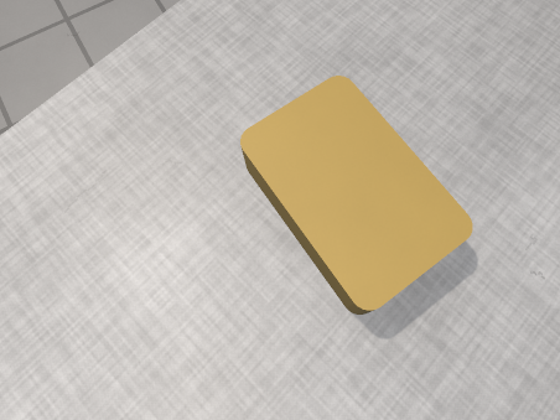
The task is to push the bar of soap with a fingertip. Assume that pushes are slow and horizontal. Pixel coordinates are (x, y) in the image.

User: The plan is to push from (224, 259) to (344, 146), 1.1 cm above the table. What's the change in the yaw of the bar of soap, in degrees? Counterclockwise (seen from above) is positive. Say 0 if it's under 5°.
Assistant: -40
